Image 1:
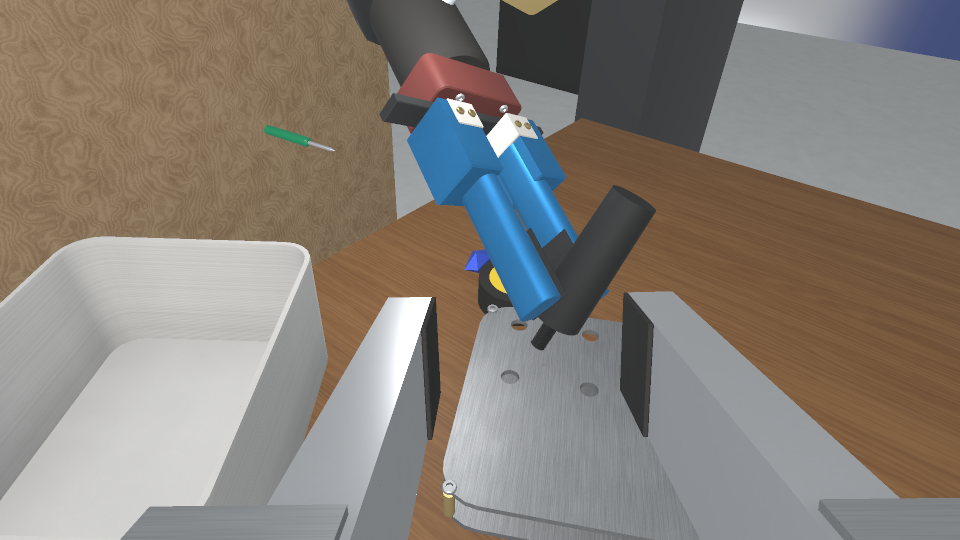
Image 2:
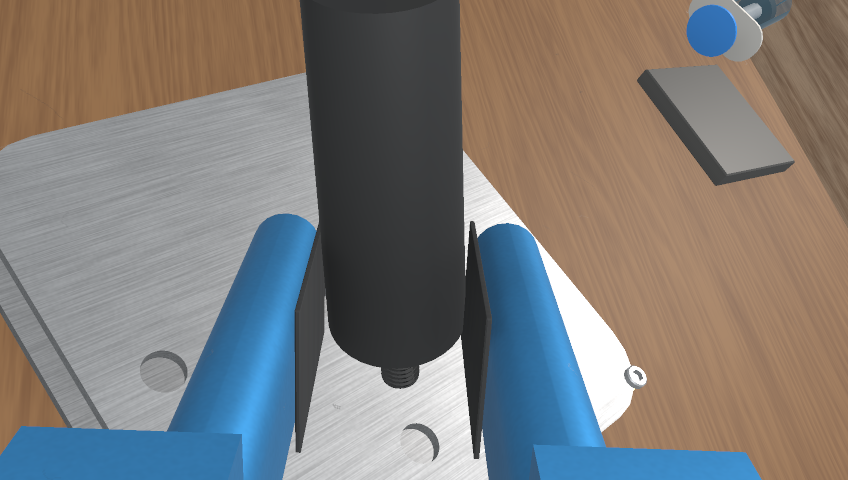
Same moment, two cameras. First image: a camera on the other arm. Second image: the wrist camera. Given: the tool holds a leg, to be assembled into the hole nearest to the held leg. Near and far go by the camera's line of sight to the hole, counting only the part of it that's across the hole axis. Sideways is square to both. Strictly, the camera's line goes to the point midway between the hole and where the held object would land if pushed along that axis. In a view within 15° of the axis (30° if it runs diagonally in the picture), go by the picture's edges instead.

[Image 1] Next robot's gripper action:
Swing the leg's tail end 23° left and 14° towards the camera, pivoting on its tip. Shift the leg 12.0 mm left and 6.4 mm towards the camera. Then push it straight in.
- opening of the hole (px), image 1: (510, 376)
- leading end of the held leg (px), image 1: (537, 345)
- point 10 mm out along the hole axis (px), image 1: (511, 363)
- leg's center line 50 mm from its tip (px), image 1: (589, 266)
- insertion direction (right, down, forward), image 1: [-0.03, 0.80, 0.59]
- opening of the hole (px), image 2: (419, 443)
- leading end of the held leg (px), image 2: (400, 374)
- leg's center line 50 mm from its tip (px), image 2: (390, 186)
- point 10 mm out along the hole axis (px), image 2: (439, 424)
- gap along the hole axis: 18.6 mm
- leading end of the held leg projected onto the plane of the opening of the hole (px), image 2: (367, 413)
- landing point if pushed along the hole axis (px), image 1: (534, 371)
